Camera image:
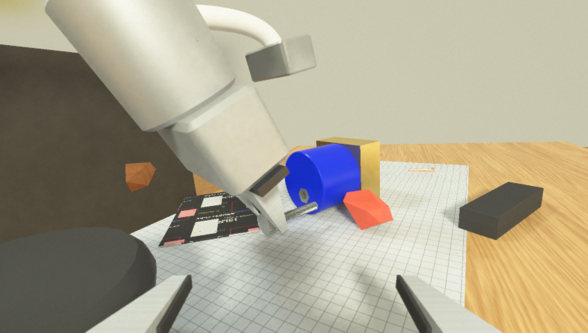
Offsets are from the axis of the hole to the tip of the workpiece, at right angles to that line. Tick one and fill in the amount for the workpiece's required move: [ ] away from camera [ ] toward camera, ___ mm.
Away from camera, 25.6 mm
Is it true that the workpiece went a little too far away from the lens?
No
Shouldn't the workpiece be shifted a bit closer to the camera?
No
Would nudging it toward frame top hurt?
No
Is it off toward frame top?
No
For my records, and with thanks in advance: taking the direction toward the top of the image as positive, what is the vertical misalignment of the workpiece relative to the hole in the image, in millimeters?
-12.8 mm
